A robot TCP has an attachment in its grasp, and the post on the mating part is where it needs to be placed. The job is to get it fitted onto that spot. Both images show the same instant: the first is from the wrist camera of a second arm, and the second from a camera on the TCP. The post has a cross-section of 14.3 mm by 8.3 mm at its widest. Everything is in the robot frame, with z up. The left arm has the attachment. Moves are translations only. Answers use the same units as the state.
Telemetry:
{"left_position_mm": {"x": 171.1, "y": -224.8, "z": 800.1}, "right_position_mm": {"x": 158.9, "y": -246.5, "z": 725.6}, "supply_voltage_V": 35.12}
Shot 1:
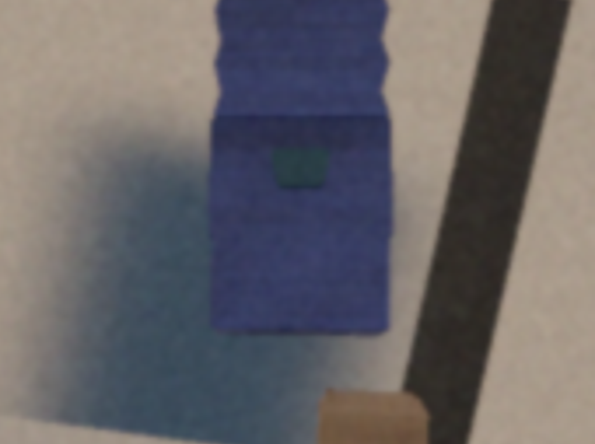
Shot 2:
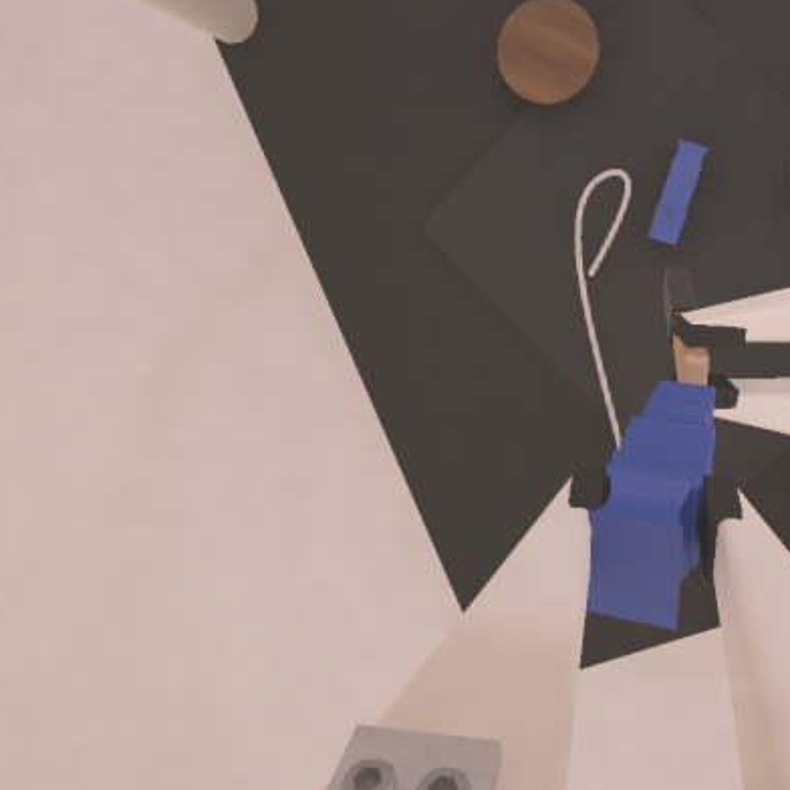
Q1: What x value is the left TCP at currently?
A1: 171.1
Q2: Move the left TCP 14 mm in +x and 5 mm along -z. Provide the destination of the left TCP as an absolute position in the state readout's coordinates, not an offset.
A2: {"x": 185.1, "y": -224.8, "z": 795.1}
